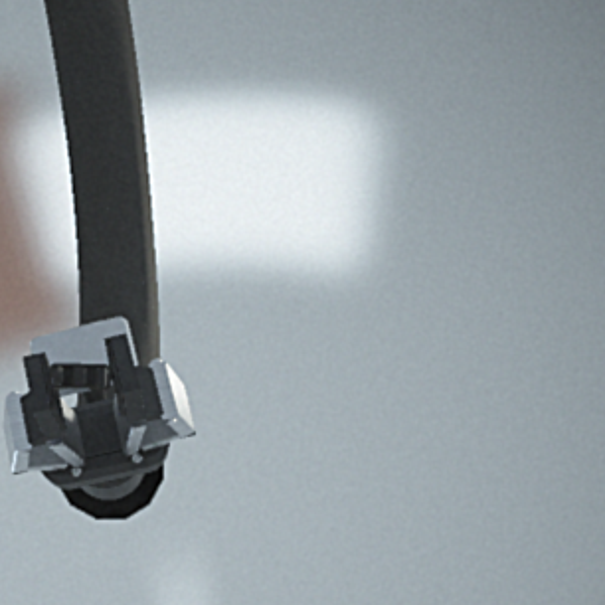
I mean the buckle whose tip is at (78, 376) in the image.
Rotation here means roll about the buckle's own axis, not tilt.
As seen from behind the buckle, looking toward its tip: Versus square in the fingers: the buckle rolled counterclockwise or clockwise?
Counterclockwise
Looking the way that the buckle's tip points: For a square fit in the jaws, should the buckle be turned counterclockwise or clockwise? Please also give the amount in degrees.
Clockwise, 14.7 degrees
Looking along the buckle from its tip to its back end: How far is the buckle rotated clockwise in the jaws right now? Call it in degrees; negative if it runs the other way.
14.7
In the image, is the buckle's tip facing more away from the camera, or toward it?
Toward
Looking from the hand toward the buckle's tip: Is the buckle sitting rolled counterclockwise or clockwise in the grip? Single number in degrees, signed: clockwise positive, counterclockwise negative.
-14.7
